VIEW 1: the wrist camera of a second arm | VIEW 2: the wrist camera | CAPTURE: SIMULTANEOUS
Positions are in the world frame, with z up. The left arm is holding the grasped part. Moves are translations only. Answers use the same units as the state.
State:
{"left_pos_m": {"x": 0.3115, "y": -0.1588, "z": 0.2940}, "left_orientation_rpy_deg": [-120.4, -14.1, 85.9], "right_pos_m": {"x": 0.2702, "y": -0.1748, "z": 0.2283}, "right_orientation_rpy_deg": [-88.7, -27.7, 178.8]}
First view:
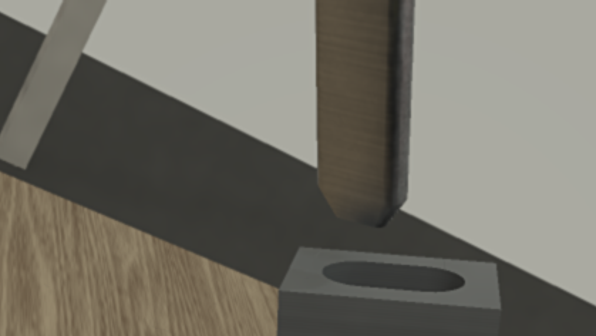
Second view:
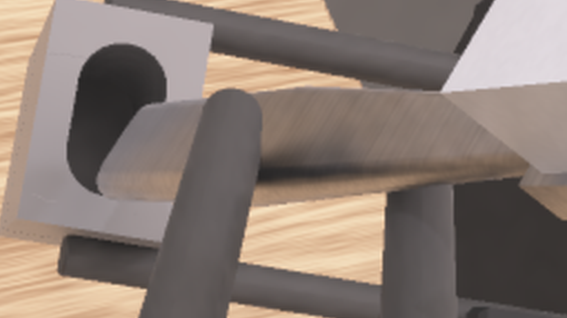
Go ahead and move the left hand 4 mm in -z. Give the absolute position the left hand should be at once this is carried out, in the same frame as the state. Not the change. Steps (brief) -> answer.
Now at {"x": 0.3115, "y": -0.1588, "z": 0.2940}
Move by {"x": 0.0000, "y": 0.0000, "z": -0.0040}
x: 0.3115 + 0.0000 = 0.3115
y: -0.1588 + 0.0000 = -0.1588
z: 0.2940 - 0.0040 = 0.2900
Answer: {"x": 0.3115, "y": -0.1588, "z": 0.2900}

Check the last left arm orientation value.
[-120.4, -14.1, 85.9]
